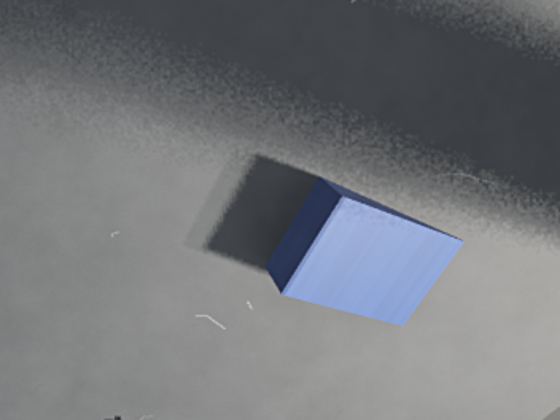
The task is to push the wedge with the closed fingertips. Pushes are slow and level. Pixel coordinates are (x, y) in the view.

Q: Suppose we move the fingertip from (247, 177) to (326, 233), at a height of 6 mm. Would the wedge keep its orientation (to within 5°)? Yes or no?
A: Yes
